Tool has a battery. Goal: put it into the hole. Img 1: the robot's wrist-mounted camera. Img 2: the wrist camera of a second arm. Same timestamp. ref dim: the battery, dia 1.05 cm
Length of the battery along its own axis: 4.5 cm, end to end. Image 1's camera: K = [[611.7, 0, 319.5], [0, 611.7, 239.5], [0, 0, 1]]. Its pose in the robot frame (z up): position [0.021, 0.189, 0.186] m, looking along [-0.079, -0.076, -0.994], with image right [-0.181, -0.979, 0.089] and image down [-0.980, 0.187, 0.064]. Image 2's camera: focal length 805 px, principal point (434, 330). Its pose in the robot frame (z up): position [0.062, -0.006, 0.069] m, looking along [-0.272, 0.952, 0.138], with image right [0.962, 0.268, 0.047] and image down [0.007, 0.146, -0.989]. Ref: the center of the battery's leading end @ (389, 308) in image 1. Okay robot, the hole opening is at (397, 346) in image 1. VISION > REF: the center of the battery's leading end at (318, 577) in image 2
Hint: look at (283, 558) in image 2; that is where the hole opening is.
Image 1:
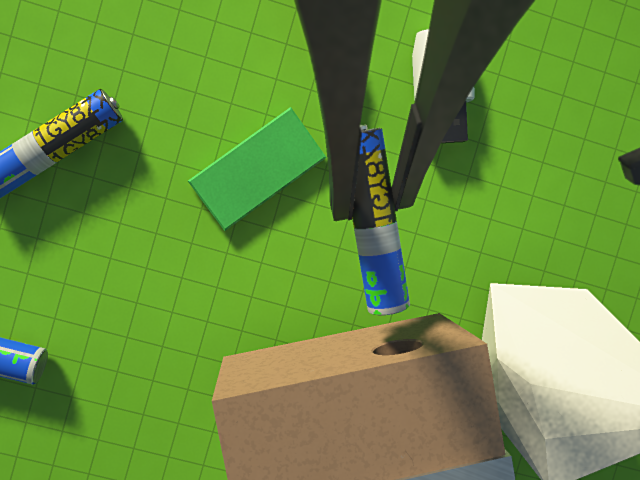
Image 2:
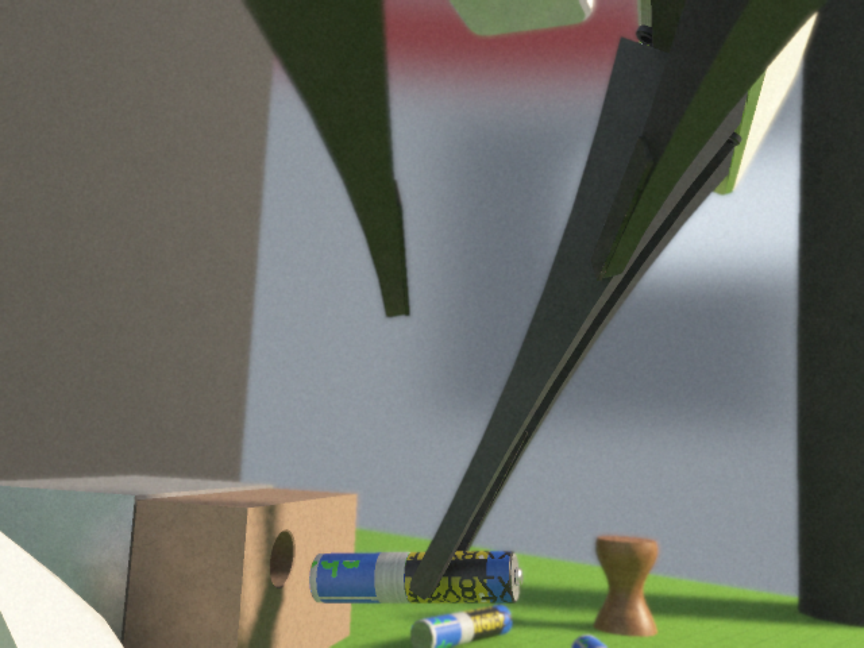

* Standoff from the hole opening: 9 mm
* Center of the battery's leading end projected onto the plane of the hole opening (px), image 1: (395, 343)
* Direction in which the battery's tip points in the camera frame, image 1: [0.18, 0.97, 0.17]
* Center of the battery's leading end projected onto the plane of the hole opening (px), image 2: (281, 574)
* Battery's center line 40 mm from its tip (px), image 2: (496, 576)
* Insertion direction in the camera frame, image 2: [-0.96, -0.01, 0.27]
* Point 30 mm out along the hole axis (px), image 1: (375, 225)
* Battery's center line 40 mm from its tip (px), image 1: (362, 148)
